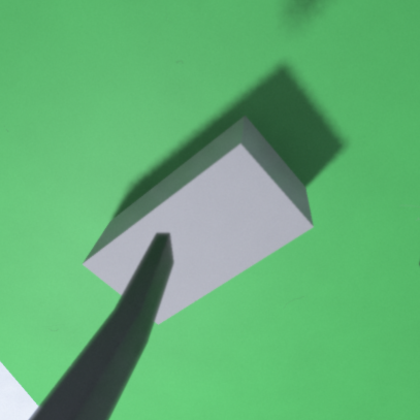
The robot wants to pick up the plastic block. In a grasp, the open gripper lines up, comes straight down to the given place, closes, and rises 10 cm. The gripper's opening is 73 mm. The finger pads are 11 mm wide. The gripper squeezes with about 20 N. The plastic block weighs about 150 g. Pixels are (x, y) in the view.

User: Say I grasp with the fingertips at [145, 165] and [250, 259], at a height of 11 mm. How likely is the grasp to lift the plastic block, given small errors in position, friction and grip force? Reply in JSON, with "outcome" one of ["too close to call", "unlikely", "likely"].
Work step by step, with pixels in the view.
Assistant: Way in: clear.
The fingers overlap it by 25 mm from their tips.
Width at the pads: 48 mm
Once gripped, the pads press on it head-on.
Weight: about 150 g
Center of mass: [200, 223], 1 mm horizontally from the middle of where it's gripped
The pads can hold that.
Answer: {"outcome": "likely"}
